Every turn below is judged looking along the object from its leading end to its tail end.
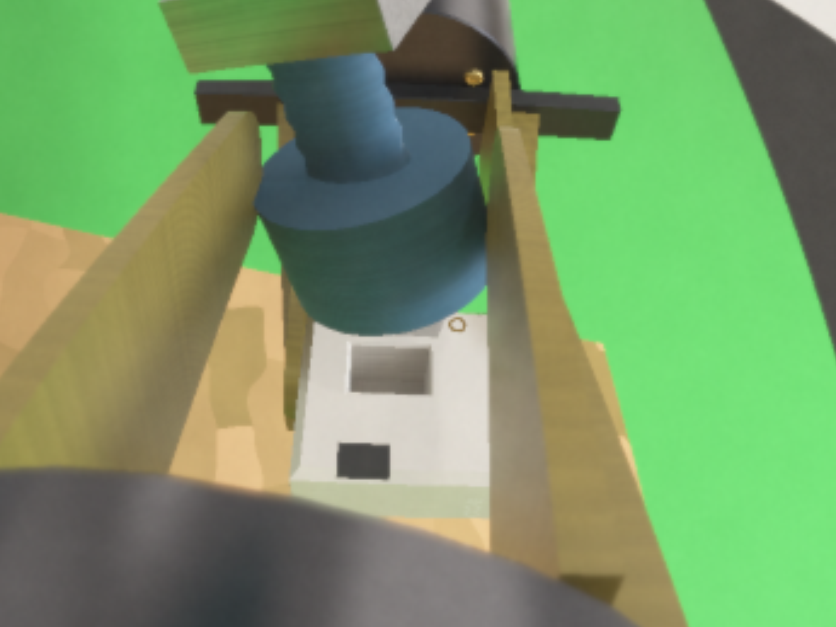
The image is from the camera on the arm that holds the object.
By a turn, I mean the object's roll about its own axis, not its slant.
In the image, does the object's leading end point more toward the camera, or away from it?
Away
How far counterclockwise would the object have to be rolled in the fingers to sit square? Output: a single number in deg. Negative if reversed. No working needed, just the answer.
-15
